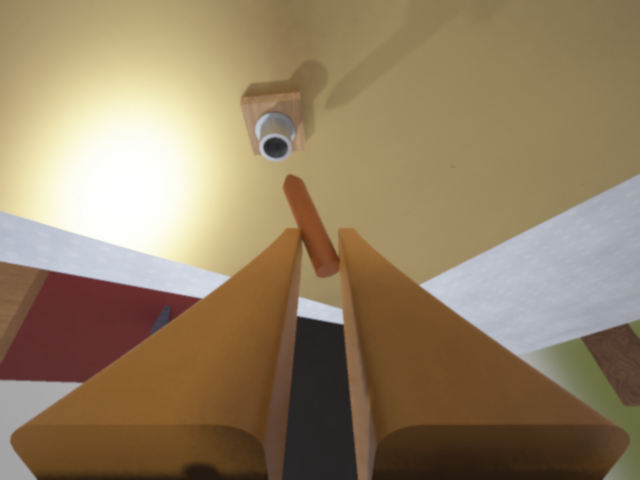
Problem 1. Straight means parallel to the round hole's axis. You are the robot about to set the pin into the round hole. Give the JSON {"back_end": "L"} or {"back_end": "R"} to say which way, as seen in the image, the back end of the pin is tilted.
{"back_end": "R"}
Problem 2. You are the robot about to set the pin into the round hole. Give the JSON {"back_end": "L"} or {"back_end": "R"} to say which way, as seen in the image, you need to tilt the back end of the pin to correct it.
{"back_end": "L"}
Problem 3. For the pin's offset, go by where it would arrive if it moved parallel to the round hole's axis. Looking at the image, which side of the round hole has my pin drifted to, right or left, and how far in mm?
Right, 6 mm
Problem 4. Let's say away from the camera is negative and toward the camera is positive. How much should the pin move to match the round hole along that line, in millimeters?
+14 mm
